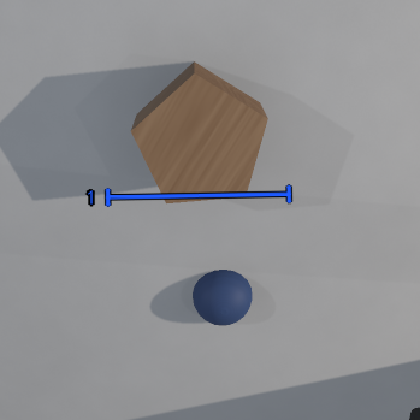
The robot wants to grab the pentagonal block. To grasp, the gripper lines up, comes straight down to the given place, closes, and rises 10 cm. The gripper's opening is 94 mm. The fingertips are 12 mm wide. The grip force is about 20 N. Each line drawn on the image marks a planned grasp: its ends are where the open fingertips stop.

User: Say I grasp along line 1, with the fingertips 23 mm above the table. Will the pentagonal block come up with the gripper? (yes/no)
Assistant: yes
